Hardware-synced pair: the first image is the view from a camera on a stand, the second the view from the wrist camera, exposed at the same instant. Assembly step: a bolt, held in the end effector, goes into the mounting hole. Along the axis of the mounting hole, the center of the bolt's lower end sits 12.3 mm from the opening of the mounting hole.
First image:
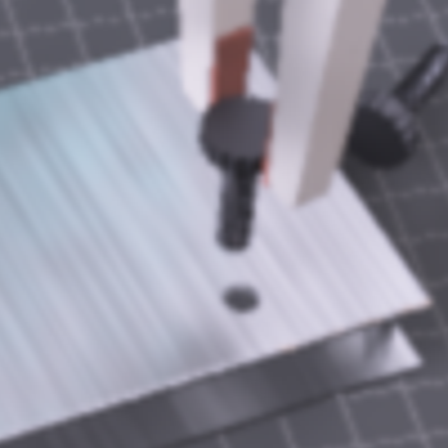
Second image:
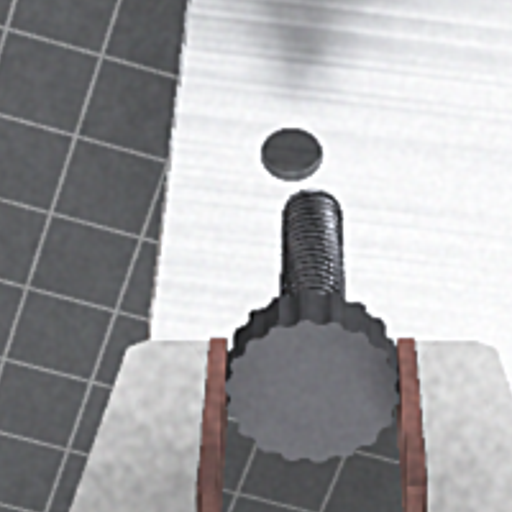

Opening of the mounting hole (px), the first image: (241, 298)
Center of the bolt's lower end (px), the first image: (233, 241)
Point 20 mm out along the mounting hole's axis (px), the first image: (251, 212)
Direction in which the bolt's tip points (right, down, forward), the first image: [0.00, 0.68, 0.74]
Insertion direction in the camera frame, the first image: [0.00, 0.68, 0.74]
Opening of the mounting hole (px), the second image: (291, 154)
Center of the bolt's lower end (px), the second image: (312, 213)
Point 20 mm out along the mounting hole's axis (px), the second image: (289, 272)
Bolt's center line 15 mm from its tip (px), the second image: (312, 310)
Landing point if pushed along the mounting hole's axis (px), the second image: (312, 144)
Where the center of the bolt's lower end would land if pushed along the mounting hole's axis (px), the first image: (228, 293)

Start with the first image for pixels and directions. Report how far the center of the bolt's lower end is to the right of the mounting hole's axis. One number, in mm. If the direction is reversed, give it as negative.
-2.3

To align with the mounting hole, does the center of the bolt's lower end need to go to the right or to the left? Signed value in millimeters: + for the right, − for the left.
2.3

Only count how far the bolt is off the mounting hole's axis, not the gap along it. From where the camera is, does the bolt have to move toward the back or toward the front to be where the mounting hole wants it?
front

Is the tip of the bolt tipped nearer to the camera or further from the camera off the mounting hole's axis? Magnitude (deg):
0°
